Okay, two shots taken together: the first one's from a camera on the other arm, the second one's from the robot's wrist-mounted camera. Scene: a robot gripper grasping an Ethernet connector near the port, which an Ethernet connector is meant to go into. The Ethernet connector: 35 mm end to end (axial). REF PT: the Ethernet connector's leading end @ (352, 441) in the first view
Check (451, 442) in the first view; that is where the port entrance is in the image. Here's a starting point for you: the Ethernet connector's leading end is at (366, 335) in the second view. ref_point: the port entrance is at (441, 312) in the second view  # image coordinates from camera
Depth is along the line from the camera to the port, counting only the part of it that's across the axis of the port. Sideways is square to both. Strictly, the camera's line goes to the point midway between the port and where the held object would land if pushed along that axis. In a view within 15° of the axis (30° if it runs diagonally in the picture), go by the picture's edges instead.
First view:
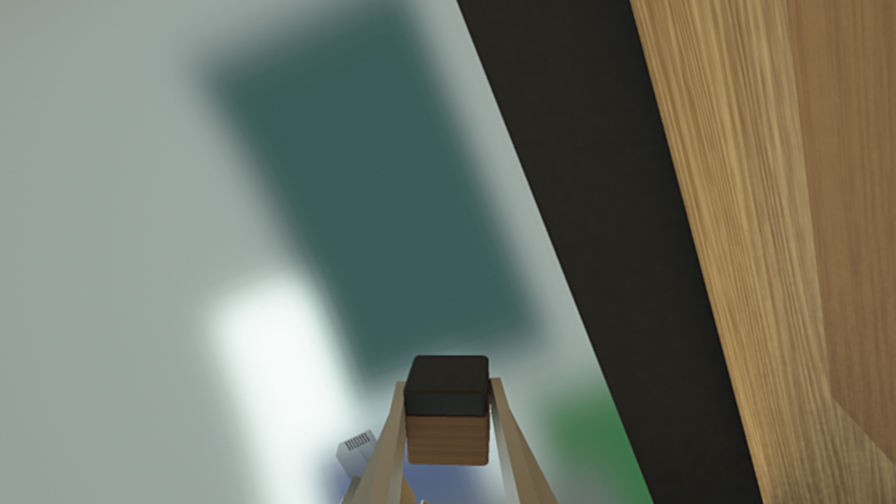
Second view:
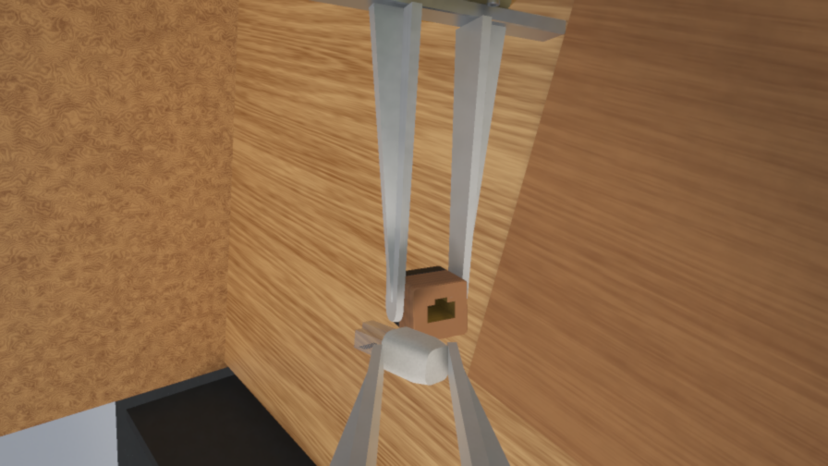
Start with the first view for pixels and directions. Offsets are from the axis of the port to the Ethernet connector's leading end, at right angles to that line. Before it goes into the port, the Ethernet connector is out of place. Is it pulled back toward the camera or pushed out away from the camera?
Pushed out

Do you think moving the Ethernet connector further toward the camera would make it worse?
No

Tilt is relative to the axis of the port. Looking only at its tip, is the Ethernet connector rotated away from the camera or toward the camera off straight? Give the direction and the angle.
Away from the camera, 5°

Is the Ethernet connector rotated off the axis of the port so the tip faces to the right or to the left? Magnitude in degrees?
left, 23 degrees

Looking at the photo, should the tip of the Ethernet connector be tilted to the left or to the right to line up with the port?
To the right.

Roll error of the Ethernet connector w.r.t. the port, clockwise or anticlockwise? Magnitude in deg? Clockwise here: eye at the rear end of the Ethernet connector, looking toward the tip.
clockwise, 8 degrees

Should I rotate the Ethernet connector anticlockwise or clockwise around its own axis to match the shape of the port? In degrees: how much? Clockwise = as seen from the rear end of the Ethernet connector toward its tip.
anticlockwise, 8 degrees

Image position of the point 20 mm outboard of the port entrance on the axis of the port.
(453, 496)

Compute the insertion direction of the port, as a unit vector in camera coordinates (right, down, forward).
[-0.04, -0.96, -0.28]

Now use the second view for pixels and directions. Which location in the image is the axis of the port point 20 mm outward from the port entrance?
(465, 330)

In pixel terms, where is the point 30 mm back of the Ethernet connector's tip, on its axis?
(427, 360)

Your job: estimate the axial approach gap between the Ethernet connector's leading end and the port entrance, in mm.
2.5 mm

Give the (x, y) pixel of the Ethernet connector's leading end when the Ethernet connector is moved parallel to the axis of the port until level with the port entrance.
(364, 333)

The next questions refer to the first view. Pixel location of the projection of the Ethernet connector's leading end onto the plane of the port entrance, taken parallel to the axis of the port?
(352, 434)

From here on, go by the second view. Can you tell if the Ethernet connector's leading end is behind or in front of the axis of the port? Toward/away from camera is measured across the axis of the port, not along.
in front

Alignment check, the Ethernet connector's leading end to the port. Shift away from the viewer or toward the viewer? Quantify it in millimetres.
away, 19.1 mm
